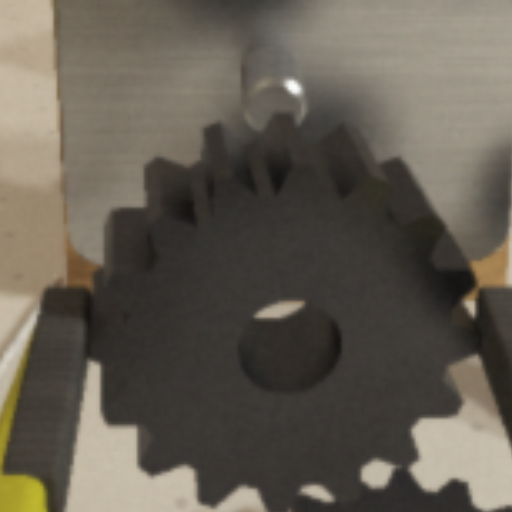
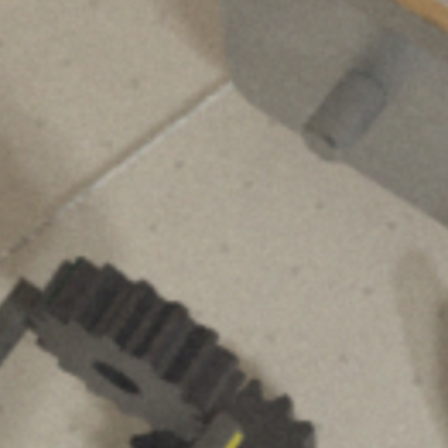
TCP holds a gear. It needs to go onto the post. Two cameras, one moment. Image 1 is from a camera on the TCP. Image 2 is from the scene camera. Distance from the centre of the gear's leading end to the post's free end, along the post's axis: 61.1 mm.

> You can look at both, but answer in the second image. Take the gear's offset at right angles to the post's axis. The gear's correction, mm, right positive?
4.5 mm

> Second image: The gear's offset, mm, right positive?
-4.5 mm

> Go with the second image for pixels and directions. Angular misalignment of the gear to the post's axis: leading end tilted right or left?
Left

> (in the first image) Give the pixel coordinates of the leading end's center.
(271, 277)

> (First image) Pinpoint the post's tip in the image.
(275, 109)

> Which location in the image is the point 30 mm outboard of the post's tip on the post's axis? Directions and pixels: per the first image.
(285, 180)

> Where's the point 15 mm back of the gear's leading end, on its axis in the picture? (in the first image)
(288, 343)

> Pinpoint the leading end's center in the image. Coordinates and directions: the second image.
(153, 324)

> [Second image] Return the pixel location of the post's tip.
(319, 147)

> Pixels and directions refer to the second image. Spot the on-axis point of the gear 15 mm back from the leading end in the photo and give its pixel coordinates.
(119, 375)

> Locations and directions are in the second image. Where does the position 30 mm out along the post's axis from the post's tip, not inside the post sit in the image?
(246, 238)

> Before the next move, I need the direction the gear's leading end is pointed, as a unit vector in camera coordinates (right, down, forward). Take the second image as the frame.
[0.50, -0.82, 0.28]

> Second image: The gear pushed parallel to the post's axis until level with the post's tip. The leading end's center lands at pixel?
(305, 136)

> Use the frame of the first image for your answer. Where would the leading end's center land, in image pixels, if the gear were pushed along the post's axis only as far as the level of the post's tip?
(253, 103)
